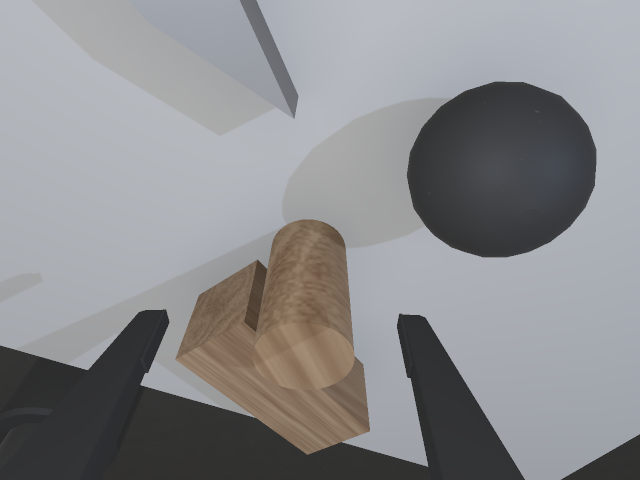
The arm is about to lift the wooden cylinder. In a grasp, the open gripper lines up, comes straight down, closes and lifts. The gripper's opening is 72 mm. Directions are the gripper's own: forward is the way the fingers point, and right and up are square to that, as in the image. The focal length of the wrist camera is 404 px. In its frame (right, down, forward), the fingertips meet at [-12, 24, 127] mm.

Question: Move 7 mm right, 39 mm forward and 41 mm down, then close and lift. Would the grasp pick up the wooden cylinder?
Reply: Yes

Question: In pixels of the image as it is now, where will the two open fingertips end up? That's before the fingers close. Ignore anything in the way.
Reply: [227, 319] and [387, 322]
